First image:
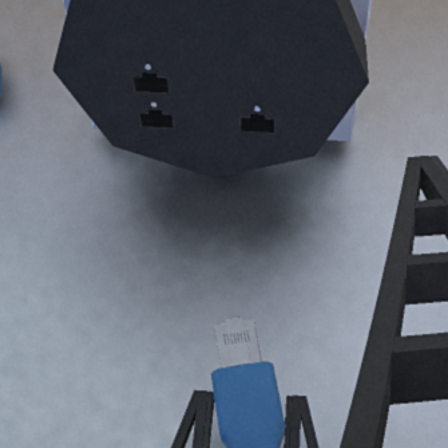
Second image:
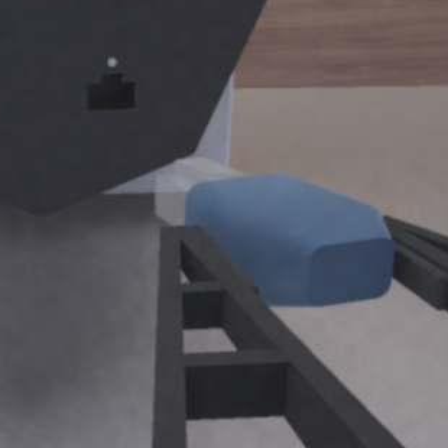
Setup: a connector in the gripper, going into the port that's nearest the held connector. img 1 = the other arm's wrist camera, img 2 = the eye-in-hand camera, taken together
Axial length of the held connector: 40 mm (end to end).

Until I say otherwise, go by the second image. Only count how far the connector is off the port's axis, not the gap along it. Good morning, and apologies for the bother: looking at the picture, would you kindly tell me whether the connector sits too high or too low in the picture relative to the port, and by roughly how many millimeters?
Too low, by 3 mm
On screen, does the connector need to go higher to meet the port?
Yes
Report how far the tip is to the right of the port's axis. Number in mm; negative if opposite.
-2
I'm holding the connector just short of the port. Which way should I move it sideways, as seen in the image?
Right.
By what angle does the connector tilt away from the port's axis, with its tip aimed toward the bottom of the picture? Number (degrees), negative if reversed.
1
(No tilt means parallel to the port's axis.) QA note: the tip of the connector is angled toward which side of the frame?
Left
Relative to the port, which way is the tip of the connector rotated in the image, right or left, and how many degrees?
Left, 13 degrees
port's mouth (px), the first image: [257, 125]
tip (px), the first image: [234, 326]
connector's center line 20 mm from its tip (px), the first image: [245, 388]
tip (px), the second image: [187, 190]
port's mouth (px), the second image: [111, 96]
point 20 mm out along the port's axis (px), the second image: [127, 109]
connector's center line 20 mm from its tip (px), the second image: [257, 225]
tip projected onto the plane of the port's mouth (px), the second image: [104, 109]
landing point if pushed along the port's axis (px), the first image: [252, 131]
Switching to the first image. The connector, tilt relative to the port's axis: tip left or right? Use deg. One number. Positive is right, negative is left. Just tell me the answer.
-13
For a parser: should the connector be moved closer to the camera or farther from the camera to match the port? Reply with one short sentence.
It should be moved closer to the camera.
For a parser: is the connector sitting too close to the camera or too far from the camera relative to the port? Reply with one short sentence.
It is too far from the camera.
